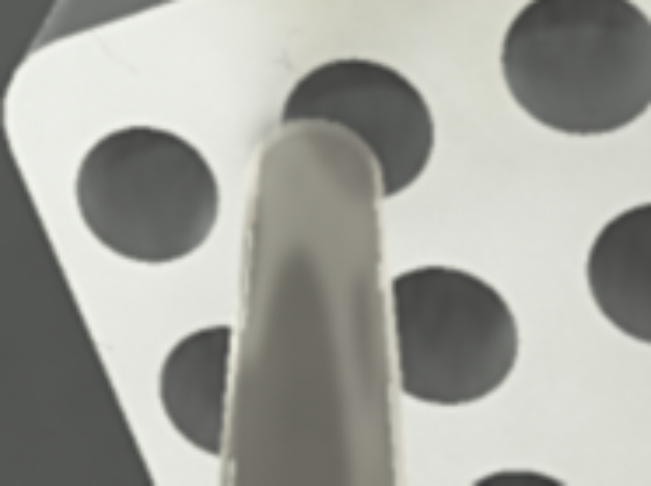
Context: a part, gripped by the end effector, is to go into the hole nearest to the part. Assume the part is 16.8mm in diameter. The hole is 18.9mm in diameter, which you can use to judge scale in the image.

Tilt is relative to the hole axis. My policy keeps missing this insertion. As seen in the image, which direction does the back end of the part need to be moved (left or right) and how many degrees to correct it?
Left, 1.7 degrees
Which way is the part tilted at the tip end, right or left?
Left
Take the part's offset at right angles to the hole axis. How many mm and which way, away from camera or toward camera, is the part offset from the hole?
6.4 mm away from the camera.
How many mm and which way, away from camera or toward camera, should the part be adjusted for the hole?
6.4 mm toward the camera.
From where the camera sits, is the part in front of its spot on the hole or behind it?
behind
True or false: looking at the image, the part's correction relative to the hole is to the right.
True
